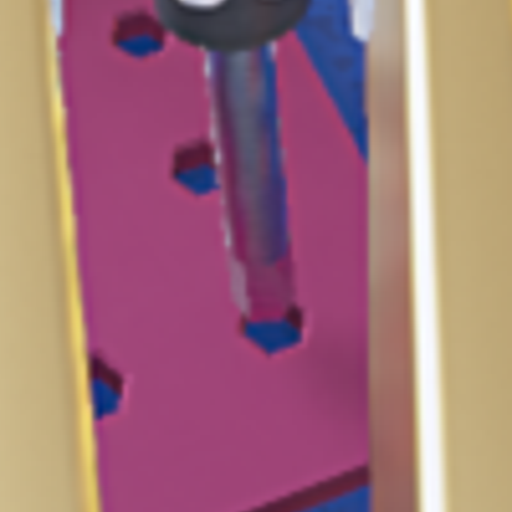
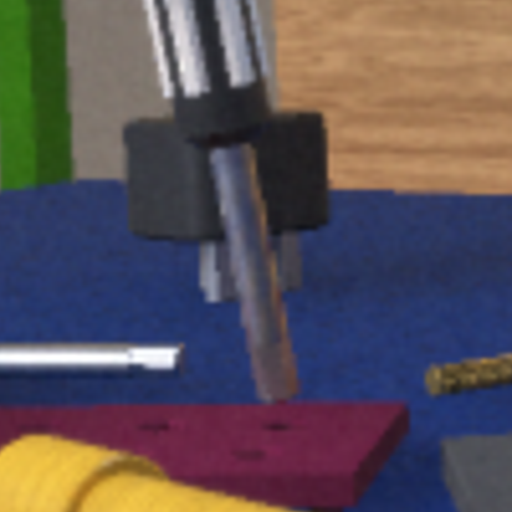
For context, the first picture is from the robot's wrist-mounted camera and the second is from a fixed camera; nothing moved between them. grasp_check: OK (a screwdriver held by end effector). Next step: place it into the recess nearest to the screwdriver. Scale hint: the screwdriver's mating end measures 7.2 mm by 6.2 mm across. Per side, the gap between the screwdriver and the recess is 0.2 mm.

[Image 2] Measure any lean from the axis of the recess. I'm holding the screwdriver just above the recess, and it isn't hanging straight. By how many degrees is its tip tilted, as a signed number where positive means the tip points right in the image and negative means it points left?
8°

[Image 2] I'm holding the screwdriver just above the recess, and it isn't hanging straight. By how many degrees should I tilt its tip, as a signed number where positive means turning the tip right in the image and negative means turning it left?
-8°

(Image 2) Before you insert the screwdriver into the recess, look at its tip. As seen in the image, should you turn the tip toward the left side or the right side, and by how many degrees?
The left side, 8 degrees

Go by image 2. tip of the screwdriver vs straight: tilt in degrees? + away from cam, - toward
+2°

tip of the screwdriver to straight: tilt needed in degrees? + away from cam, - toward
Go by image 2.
-2°

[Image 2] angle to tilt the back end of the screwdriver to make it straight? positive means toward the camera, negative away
-2°

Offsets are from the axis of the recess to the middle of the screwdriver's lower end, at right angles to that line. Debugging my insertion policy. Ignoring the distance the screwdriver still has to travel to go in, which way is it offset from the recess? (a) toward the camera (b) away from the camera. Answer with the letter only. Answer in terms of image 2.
a
